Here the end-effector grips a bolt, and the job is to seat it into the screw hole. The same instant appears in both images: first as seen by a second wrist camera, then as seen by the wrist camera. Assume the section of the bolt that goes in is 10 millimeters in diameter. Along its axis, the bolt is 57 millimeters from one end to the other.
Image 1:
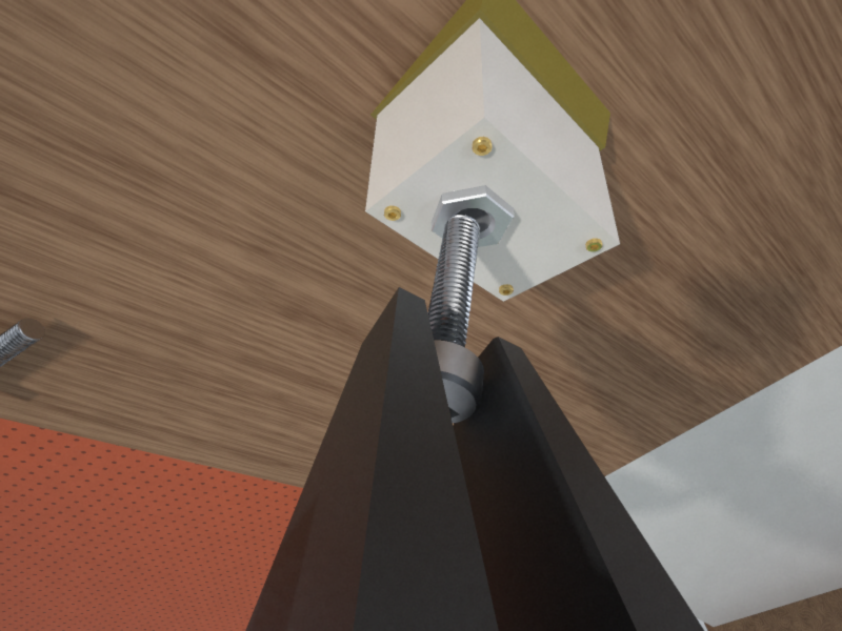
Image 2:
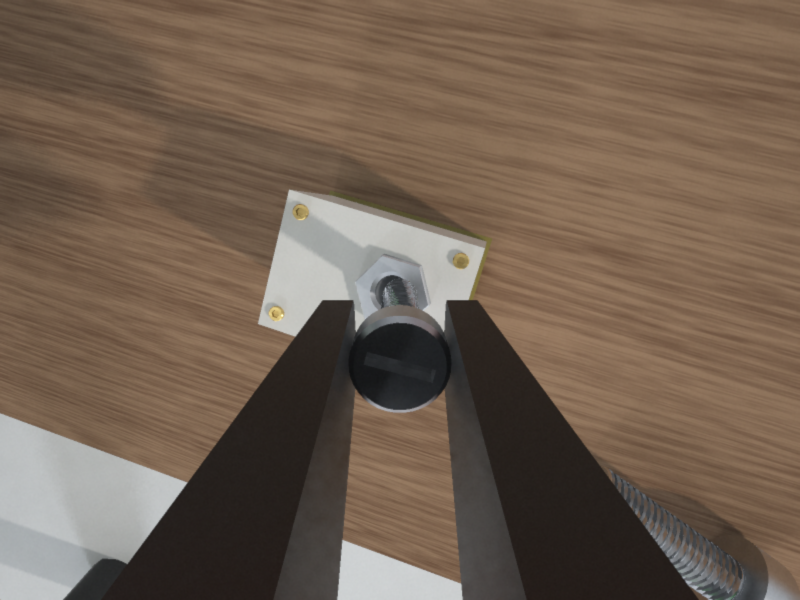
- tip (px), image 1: (462, 228)
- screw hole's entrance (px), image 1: (471, 224)
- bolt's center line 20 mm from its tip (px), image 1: (454, 277)
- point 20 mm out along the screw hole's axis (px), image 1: (473, 282)
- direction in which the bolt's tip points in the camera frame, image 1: [0.15, -0.73, 0.66]
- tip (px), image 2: (400, 294)
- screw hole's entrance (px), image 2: (391, 293)
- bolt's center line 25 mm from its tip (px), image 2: (400, 318)
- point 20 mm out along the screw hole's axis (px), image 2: (376, 304)
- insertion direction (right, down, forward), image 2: [0.18, -0.16, 0.97]
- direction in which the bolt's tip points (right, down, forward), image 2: [0.00, -0.24, 0.97]
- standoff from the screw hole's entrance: 2.6 mm
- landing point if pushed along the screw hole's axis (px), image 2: (401, 293)
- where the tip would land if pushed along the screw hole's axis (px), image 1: (462, 221)
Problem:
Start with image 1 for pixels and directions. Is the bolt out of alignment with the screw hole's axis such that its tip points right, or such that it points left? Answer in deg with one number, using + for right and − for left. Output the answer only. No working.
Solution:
6
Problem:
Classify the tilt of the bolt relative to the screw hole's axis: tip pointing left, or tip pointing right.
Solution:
right
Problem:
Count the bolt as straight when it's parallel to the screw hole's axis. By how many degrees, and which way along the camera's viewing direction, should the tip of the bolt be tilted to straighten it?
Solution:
10° toward the camera
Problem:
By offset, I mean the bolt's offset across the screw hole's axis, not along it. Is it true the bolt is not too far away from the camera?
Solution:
Yes
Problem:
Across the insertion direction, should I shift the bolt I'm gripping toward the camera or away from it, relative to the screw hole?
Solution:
I should shift it away from the camera.
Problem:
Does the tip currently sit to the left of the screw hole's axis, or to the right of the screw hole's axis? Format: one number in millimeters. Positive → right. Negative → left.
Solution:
-2.6
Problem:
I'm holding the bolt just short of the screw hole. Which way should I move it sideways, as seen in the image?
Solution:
Right.
